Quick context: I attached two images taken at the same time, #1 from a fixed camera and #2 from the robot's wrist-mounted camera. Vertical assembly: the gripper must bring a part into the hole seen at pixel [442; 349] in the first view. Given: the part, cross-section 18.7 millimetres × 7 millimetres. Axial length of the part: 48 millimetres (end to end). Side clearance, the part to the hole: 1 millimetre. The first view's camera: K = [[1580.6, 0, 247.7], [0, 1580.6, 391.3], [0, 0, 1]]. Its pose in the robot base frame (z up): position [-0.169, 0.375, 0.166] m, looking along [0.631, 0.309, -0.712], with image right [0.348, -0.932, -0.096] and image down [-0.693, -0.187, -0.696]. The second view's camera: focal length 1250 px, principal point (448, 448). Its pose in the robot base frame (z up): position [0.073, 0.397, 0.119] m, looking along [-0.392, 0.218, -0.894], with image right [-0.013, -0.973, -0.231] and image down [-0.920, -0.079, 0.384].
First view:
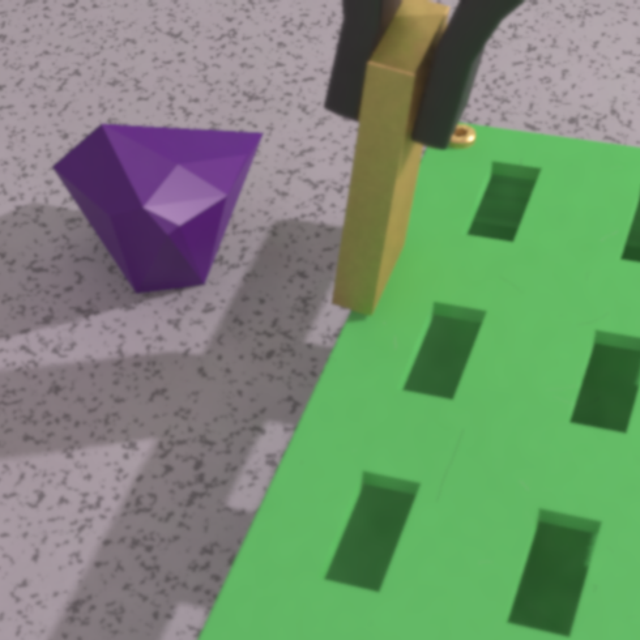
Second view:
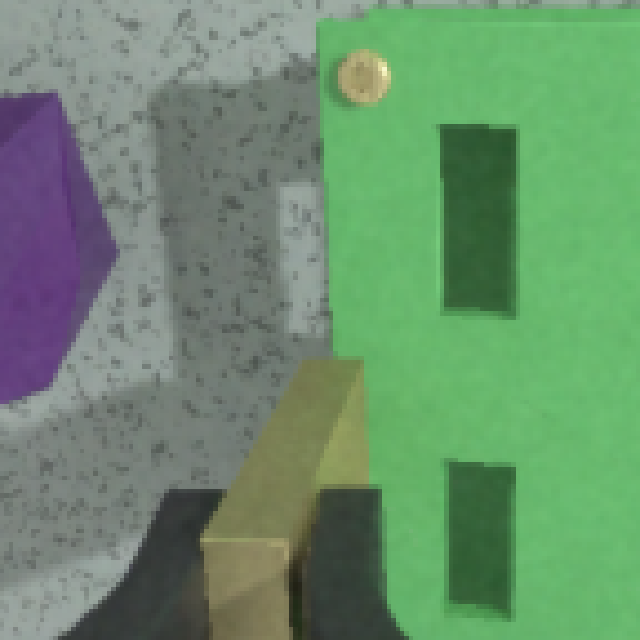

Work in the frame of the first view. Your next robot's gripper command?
Tilt the part's tail end 10° left, pivoting on its tip. Move the part 1.17 cm right and 1.75 cm towards the camera. Then push it straight in.
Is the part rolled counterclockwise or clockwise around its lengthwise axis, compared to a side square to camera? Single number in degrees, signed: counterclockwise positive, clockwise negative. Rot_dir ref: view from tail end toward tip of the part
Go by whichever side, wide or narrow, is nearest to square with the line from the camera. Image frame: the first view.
-11
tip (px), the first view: (368, 274)
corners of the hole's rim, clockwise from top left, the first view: (433, 301), (487, 310), (453, 400), (396, 389)
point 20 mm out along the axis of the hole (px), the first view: (441, 253)
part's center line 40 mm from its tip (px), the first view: (402, 78)
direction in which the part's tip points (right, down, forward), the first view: [-0.07, 0.67, 0.74]
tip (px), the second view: (338, 433)
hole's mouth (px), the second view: (477, 542)
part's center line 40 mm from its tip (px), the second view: (271, 596)
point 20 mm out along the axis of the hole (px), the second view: (437, 628)
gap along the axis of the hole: 0.09 cm
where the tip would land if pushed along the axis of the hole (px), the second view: (340, 430)
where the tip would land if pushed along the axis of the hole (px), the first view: (368, 278)
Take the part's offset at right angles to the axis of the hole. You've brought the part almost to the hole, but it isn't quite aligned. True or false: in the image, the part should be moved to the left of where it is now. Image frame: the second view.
False
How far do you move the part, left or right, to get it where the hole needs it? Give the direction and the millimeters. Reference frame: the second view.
16.7 mm right
